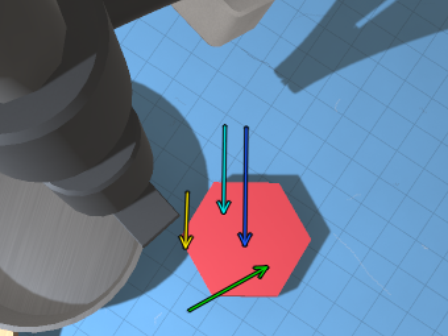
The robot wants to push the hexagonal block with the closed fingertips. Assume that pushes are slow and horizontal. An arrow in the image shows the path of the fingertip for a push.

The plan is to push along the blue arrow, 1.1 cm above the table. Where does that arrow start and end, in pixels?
From [246, 127] to [244, 244]

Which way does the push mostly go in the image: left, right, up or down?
down

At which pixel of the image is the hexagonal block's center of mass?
[245, 240]

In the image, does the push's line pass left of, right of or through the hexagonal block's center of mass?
Through it

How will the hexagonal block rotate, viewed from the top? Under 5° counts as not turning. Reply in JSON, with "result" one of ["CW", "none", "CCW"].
{"result": "none"}
